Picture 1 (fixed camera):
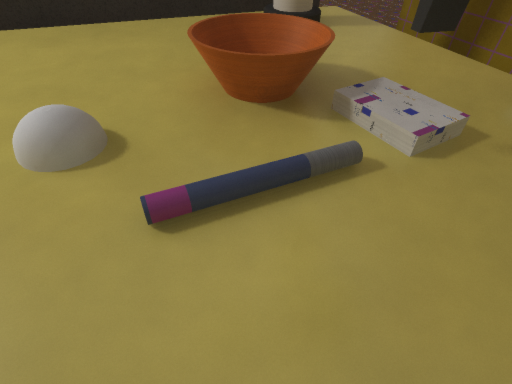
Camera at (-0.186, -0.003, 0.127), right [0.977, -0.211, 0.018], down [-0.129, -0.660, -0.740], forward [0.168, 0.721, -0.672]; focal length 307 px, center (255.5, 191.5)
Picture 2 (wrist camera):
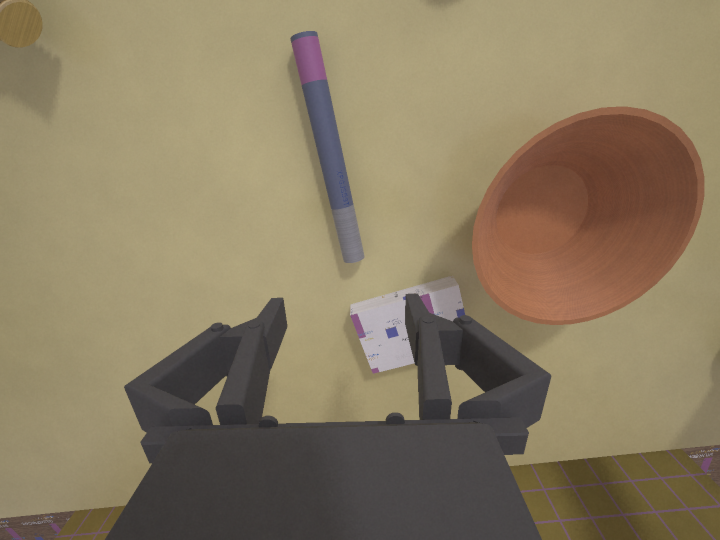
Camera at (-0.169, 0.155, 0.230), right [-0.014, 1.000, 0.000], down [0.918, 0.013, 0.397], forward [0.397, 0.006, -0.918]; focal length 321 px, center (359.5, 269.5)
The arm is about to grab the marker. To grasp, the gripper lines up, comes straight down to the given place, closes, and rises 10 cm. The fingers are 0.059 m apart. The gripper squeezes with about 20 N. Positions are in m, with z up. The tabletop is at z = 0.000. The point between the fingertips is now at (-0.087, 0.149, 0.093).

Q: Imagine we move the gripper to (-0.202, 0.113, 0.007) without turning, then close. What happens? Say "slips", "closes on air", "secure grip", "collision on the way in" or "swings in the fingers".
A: secure grip

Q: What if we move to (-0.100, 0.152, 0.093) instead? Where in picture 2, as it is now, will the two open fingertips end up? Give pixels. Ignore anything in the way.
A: (290, 289) and (413, 286)

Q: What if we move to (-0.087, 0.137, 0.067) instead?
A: (274, 288) and (378, 285)

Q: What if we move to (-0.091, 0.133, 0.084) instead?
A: (257, 296) and (372, 292)
